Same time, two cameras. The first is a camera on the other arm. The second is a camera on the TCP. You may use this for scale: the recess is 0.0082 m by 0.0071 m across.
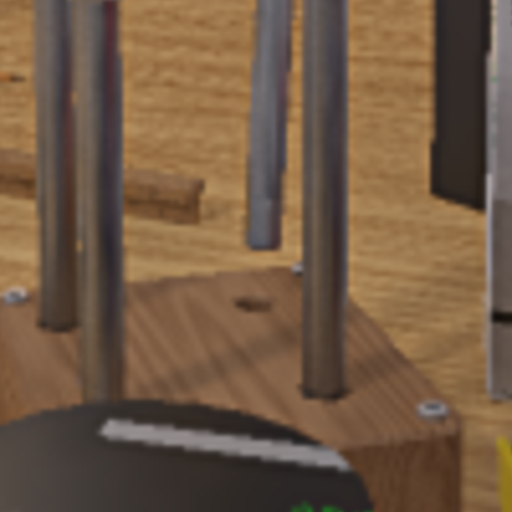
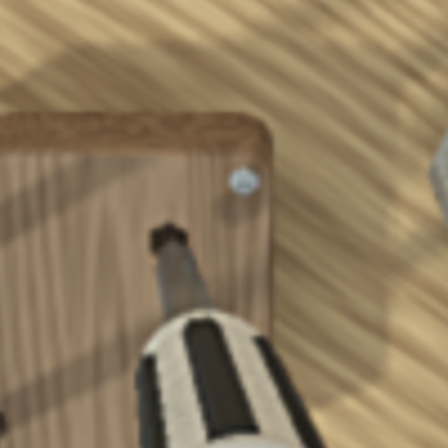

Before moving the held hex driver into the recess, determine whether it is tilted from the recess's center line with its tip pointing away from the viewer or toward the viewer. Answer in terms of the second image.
away

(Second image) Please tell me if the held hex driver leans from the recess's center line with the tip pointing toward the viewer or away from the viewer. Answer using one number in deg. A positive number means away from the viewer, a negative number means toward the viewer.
12

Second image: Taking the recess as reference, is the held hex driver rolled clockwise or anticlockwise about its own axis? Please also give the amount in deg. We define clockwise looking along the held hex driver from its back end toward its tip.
Unclear from this view: somewhere between 4° clockwise and 25° anticlockwise. I'd look again from closer, or from another side.

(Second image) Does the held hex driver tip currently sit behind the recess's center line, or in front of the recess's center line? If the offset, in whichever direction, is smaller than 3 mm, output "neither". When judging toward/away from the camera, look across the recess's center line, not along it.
neither

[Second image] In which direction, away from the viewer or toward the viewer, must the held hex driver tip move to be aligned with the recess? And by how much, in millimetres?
away, 1 mm

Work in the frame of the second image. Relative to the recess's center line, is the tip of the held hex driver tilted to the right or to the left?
left

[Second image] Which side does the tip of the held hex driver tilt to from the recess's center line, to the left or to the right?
left

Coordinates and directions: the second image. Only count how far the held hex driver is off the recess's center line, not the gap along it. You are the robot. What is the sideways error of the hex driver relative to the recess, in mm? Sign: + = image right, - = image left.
+1 mm

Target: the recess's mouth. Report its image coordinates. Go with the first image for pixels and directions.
(255, 303)

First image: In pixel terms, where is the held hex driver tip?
(261, 248)

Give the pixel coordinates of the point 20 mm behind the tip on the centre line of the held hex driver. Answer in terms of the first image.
(267, 144)

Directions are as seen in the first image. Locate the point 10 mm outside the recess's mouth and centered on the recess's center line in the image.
(255, 253)

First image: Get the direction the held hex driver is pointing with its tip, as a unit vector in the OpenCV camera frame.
[-0.06, 1.00, -0.06]

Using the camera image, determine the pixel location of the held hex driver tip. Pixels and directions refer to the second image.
(173, 260)

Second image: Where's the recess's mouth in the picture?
(169, 243)

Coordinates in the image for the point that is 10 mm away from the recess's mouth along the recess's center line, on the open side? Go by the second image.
(165, 262)

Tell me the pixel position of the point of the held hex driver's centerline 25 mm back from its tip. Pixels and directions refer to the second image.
(181, 286)

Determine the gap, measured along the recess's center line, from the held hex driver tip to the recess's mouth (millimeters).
11 mm

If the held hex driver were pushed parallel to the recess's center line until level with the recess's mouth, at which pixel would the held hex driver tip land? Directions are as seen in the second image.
(177, 240)

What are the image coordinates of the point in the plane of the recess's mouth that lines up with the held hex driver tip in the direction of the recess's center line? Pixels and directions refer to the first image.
(261, 301)

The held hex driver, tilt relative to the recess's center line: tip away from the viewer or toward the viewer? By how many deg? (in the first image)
toward, 13°

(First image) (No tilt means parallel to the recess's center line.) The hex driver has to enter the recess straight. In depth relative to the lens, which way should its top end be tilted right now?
Toward the lens
